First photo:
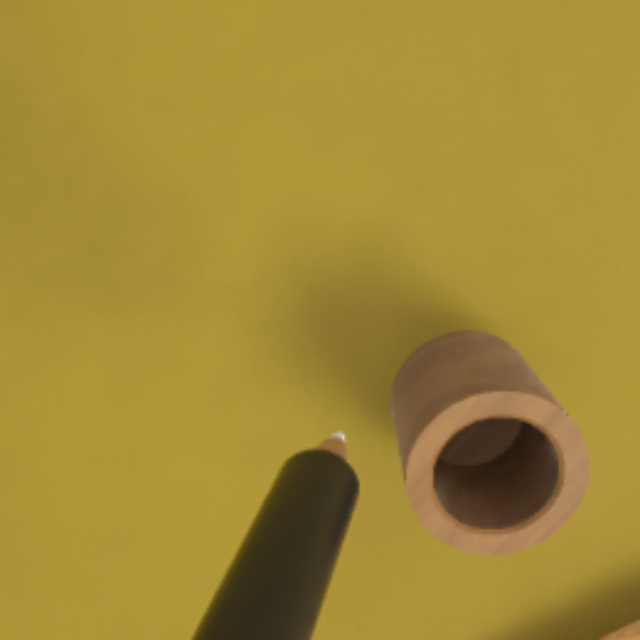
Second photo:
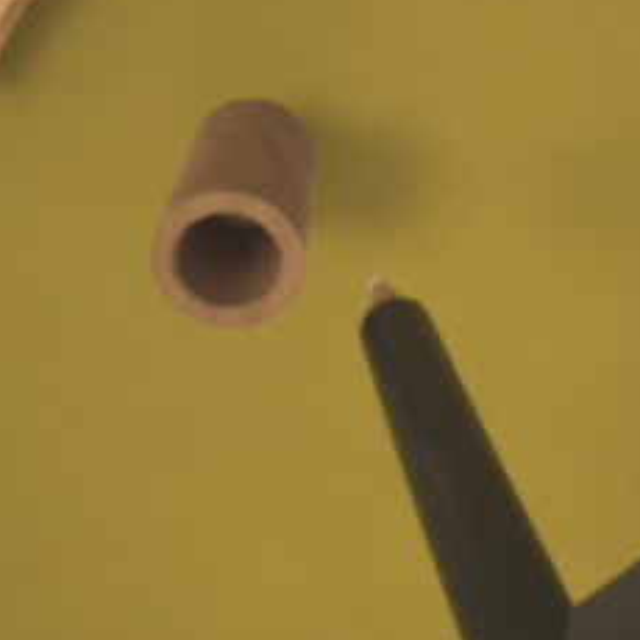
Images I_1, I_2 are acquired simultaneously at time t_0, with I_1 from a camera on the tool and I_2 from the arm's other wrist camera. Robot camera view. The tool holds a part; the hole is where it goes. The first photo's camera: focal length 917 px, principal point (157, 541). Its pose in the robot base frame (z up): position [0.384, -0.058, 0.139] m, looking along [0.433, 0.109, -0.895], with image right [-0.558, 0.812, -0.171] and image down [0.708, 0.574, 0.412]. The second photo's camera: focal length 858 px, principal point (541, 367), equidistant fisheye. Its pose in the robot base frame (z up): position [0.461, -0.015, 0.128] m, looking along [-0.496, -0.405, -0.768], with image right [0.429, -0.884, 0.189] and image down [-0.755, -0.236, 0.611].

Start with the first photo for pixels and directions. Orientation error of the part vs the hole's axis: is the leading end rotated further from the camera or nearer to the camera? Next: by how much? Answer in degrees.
2 degrees nearer

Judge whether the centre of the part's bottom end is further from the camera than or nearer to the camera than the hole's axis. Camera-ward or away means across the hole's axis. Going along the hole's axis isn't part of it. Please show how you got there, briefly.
The first photo: leading end at (340, 434), hole at (495, 476)
The second photo: leading end at (375, 278), hole at (227, 263)
Let g be the gap along the axis, d the offset away from the first photo's camera, and s the offset to the right in the first photo
s ≈ -15.5 mm
In the first photo it looks -11.1 mm out along the axis: 0.38 g + 0.91 d + 0.16 s = -11.1
In the second photo it looks -2.0 mm out along the axis: 0.52 g - 0.54 d + 0.66 s = -2.0
Solving: g = 4.2 mm, d = -11.2 mm
Answer: nearer

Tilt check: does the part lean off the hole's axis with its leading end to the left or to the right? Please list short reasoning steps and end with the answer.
Leading end at (340, 434)
30 mm back along its center line: (284, 565)
If it were straight, that would be at (342, 545)
The difference has a component of 62.8 px to the left
At about 11.8 px/mm, that's 62.8 / 11.8 = 5.3 mm
Its tail end leans asin(5.3 / 30) = 10° that way, so its leading end points to the right
Answer: right
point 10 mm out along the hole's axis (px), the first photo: (510, 509)
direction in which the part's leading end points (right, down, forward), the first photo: [0.32, -0.47, 0.82]
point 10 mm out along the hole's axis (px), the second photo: (217, 307)
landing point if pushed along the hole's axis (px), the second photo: (375, 262)
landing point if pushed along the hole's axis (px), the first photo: (339, 424)

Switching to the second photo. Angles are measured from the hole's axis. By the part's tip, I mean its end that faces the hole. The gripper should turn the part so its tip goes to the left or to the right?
So the tip goes to the right.

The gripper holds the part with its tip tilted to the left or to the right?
The tip is tilted to the left.
